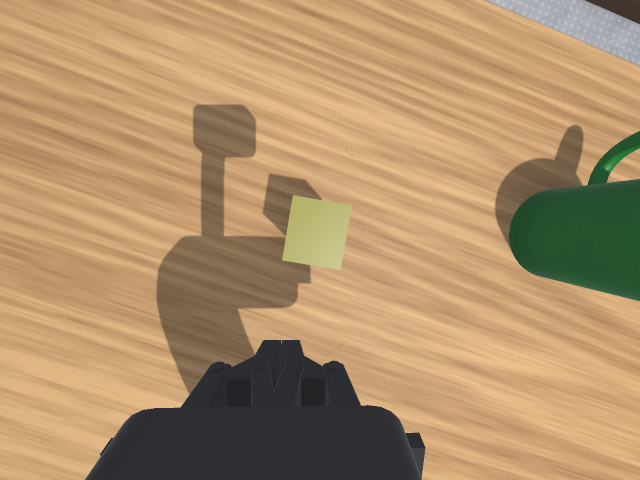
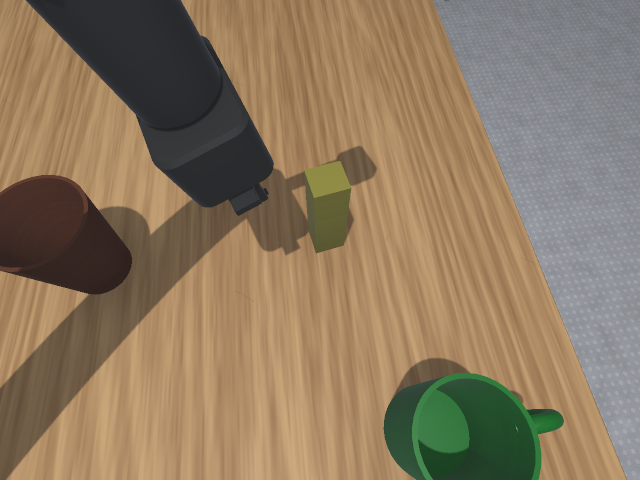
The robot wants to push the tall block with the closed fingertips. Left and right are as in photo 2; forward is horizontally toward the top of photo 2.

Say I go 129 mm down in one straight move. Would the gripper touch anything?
Yes
